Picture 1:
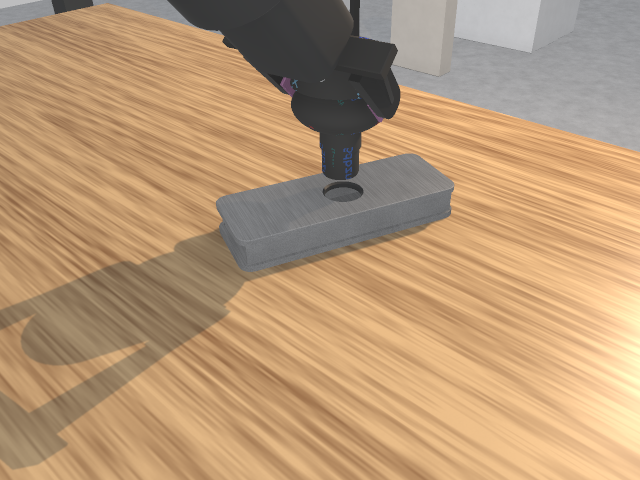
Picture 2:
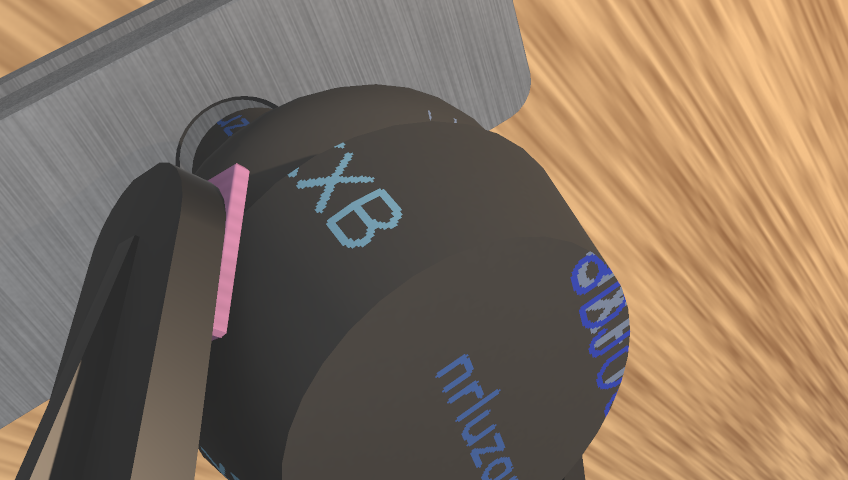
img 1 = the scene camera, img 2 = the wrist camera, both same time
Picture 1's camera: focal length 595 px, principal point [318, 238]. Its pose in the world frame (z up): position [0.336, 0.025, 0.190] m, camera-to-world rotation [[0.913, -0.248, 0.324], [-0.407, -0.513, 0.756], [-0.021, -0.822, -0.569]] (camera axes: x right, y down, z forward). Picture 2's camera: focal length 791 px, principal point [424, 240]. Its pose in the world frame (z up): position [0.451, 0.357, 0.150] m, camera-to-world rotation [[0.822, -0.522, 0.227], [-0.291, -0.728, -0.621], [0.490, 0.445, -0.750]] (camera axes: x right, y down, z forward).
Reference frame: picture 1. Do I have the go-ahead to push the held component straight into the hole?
No. Move the held component 1.5 mm right and 3.3 mm towards the camera. Then push it straight in.
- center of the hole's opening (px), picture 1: [343, 191]
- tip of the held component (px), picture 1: [340, 171]
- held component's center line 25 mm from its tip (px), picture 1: [340, 130]
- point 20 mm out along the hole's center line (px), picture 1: [343, 159]
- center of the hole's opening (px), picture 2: [240, 158]
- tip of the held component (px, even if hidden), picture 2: [252, 164]
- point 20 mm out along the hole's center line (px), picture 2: [279, 203]
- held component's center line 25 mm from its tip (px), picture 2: [308, 228]
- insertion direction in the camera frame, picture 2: [-0.49, -0.44, 0.75]
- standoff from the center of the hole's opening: 10.8 mm
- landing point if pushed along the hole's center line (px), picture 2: [232, 141]
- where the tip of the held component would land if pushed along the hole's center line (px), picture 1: [340, 188]
